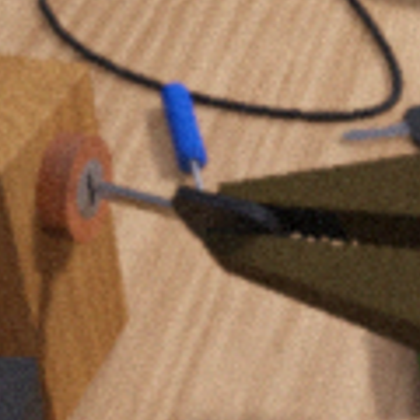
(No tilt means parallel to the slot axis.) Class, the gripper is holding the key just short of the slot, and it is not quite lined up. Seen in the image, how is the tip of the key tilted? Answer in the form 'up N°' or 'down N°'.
up 5°
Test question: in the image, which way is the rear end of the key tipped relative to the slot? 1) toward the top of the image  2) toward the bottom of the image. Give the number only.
2
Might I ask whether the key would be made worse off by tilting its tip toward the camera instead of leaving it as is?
No
